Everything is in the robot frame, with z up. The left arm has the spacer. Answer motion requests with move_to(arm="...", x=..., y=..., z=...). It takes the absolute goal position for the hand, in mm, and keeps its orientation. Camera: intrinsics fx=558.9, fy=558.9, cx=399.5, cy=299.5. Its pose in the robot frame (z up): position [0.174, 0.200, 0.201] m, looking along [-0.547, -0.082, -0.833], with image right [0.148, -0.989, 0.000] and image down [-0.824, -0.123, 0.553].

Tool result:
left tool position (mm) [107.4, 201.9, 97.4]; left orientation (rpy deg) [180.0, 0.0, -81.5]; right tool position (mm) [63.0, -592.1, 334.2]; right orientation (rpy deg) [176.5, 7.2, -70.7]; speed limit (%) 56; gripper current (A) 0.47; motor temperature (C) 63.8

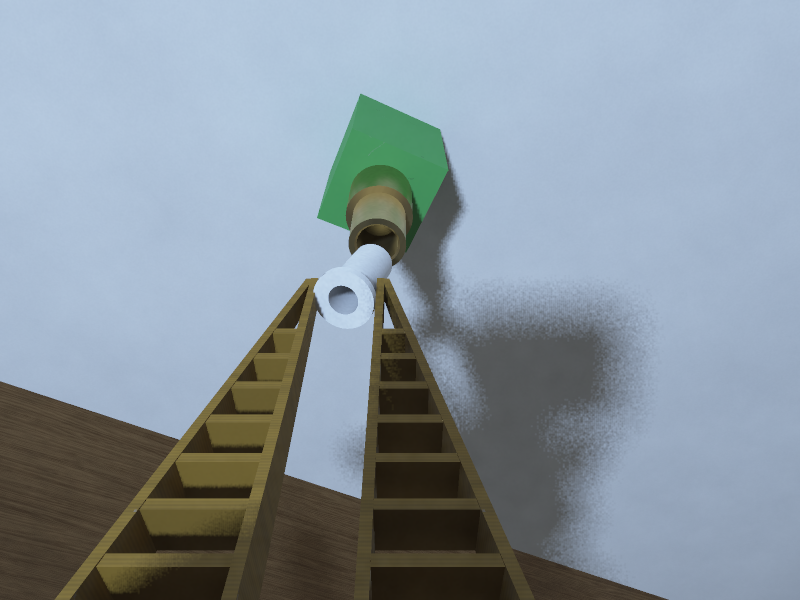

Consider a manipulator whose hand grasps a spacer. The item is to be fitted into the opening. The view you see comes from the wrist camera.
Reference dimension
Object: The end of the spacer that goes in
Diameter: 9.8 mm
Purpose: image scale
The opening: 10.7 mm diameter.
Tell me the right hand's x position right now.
63.0
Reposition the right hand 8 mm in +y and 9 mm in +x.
move_to(arm="right", x=72.0, y=-584.1, z=334.2)
